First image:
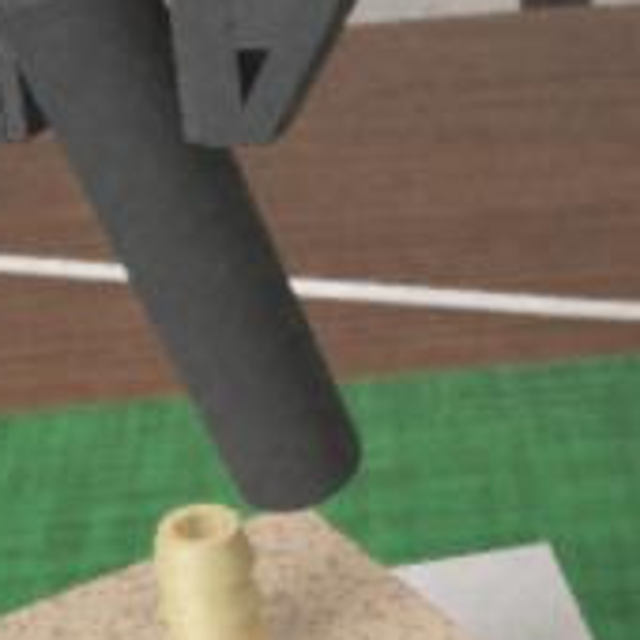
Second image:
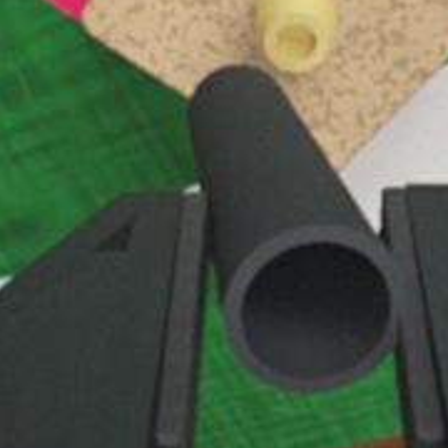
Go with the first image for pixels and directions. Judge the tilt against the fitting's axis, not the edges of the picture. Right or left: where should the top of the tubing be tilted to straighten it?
right
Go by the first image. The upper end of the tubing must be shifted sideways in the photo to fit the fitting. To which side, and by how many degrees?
Right, 15°
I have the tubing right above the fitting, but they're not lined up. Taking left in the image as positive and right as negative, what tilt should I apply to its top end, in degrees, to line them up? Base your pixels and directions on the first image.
-15°
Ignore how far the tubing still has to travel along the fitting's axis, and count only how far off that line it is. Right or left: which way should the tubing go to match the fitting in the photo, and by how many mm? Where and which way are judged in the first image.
Left, 9.9 mm
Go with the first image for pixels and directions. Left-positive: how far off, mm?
-9.9 mm
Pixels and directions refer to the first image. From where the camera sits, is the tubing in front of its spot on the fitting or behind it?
behind
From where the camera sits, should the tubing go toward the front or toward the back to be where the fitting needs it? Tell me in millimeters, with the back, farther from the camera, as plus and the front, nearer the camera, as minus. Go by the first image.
-4.2 mm
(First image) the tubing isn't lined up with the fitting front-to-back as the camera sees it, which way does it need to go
forward, toward the camera
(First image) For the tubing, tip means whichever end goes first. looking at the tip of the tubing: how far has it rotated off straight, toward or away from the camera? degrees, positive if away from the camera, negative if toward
+12°
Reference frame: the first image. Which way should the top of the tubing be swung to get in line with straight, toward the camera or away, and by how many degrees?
Away from the camera, 12°
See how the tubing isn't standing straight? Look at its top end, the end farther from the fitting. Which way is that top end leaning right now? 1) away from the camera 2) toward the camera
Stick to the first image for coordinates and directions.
2
